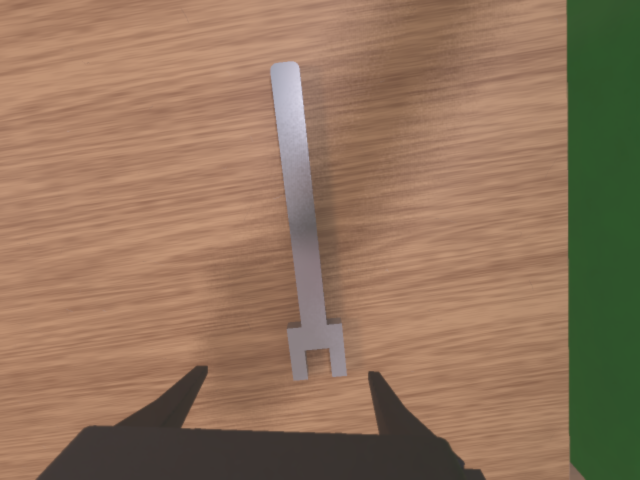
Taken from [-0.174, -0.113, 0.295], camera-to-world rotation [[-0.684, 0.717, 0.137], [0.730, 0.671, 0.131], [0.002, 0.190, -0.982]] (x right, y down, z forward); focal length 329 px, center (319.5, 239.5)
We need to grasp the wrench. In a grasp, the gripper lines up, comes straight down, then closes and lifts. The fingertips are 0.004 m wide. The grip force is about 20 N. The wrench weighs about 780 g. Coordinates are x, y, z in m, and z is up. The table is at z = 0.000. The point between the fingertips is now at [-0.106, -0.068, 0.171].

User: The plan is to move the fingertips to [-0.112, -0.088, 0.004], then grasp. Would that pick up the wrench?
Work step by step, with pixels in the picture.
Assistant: Open fingertips: [256, 244] and [330, 247]
Their height above the table: 0.004 m
Way in: clear.
The fingers overlap it by 0.009 m from their tips.
Width at the pads: 0.023 m
Once gripped, the pads press on it about 5° from head-on.
Weight: about 780 g
Center of mass: [305, 247], 0.001 m horizontally from the middle of where it's gripped
The pads can hold that.
Answer: Yes

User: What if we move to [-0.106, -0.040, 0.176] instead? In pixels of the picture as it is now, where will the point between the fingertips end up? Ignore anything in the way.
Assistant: [336, 419]

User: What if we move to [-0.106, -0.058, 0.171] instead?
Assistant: [305, 386]

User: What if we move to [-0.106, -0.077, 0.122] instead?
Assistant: [284, 311]

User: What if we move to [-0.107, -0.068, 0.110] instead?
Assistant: [299, 311]

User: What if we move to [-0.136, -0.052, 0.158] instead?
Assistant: [362, 333]

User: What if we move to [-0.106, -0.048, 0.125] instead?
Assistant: [321, 346]

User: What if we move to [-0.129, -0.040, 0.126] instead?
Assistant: [360, 328]
